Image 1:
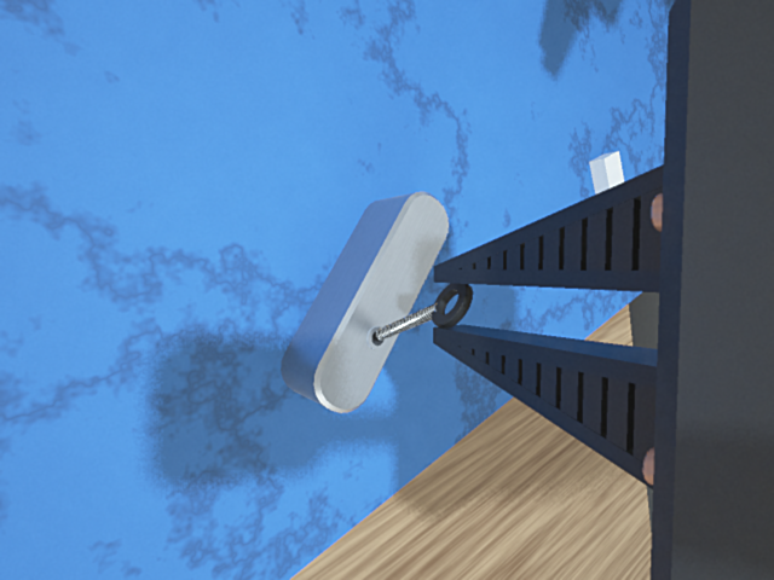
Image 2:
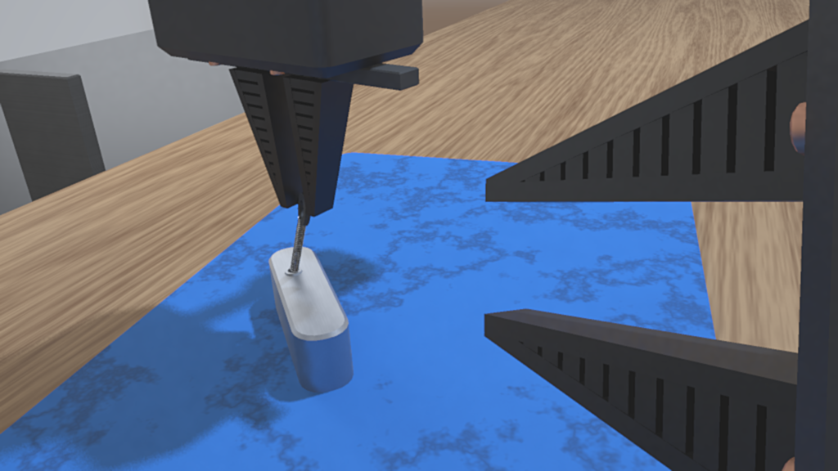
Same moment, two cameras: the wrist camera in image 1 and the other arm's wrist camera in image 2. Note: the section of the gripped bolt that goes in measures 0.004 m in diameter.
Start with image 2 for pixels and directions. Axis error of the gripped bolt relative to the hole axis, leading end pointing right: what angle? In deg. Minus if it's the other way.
-12.4
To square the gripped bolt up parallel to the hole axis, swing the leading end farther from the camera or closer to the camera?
Closer
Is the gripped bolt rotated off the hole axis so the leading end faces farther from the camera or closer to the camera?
Farther
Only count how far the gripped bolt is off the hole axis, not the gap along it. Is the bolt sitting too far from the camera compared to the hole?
No
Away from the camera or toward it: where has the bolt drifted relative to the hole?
Toward it
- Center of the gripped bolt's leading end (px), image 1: [380, 334]
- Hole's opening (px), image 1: [378, 338]
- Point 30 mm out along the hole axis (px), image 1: [440, 351]
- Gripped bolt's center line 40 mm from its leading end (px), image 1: [465, 298]
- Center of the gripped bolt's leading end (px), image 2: [294, 269]
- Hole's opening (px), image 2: [293, 269]
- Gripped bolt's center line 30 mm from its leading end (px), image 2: [302, 217]
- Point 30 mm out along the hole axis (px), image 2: [284, 209]
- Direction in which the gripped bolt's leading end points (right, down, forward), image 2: [-0.24, 0.76, 0.61]
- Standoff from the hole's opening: 0.8 mm
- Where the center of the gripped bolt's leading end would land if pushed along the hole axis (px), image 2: [294, 271]
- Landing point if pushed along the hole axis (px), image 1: [379, 334]
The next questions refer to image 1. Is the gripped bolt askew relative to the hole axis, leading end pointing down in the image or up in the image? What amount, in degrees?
Down, 19.7°
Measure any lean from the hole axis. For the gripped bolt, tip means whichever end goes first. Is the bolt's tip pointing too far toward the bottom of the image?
Yes
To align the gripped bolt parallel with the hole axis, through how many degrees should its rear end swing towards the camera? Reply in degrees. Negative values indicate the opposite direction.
-5.0
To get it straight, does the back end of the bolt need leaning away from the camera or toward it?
Away from the camera
